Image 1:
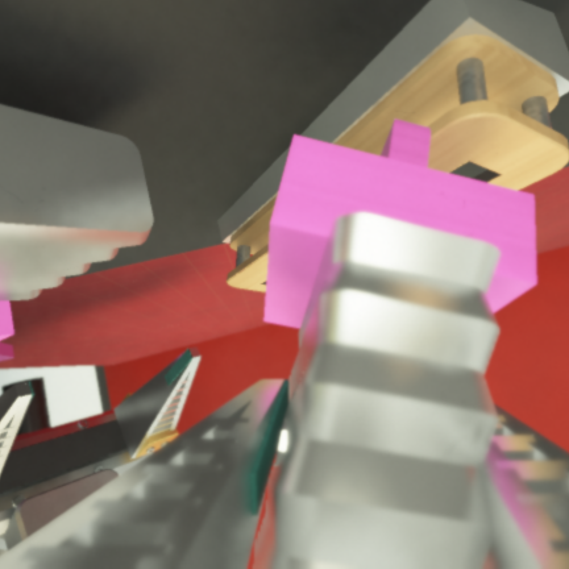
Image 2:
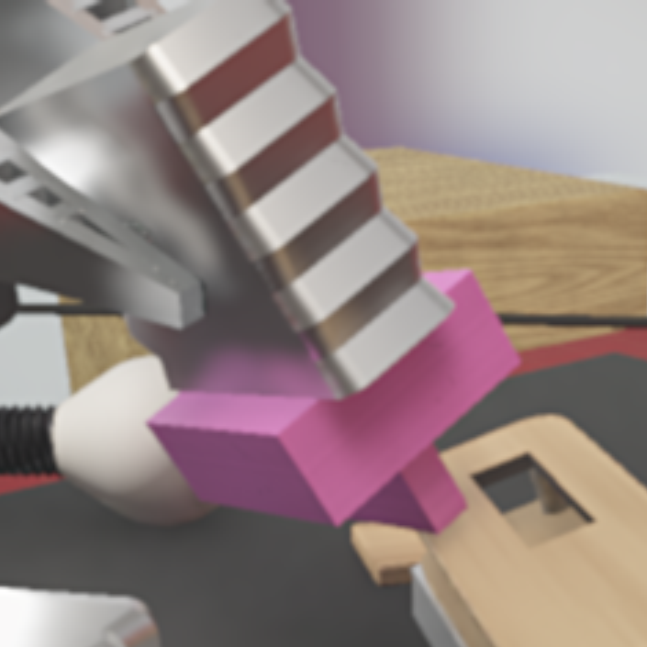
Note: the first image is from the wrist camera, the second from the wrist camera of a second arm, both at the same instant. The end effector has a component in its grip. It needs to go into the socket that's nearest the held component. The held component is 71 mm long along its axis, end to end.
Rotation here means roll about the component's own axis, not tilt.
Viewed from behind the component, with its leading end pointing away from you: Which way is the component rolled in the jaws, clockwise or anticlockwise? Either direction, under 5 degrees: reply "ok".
clockwise
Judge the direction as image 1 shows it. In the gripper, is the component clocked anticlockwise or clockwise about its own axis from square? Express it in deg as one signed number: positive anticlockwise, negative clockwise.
-11
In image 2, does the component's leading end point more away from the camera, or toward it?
away
